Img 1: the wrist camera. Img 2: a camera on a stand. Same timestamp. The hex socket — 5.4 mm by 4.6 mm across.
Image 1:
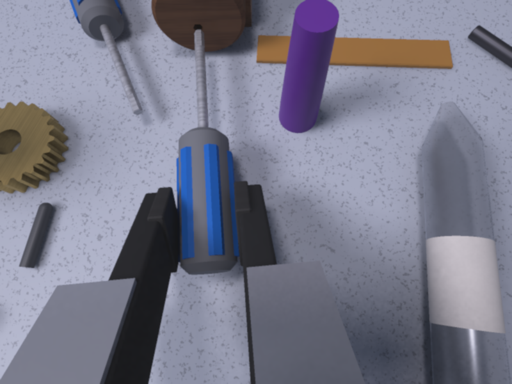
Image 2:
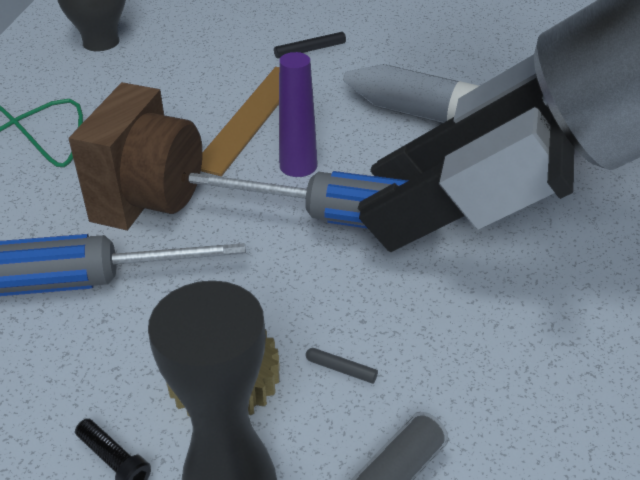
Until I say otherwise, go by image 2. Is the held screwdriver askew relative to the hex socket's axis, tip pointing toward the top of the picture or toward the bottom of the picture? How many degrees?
4° down
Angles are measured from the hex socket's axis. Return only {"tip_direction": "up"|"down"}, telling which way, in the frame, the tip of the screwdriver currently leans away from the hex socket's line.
{"tip_direction": "down"}
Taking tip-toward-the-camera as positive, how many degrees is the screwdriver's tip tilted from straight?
4 degrees
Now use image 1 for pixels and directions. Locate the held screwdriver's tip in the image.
(199,32)
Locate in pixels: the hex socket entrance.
(198,27)
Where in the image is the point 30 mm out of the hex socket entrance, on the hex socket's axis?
(194,77)
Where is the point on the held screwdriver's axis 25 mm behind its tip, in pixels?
(200,73)
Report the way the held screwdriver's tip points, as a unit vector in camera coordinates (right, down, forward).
[-0.09, -0.95, 0.31]
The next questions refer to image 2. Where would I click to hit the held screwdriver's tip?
(190,177)
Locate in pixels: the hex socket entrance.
(183,177)
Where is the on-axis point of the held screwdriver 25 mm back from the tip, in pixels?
(240,184)
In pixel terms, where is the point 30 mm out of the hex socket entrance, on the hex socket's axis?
(241,189)
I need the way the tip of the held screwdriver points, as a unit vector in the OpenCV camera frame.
[-0.97, -0.14, 0.18]
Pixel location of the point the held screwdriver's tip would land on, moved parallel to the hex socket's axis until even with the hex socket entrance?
(184,176)
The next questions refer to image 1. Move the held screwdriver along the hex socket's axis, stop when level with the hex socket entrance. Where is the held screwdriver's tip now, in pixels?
(199,27)
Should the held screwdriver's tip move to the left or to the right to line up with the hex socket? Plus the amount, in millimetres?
0.5 mm left
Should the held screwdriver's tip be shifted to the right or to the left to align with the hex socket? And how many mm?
0.5 mm left
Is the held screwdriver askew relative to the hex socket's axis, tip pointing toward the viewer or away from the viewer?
Away
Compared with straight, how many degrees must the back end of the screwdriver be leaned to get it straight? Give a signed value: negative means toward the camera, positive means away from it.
+2°
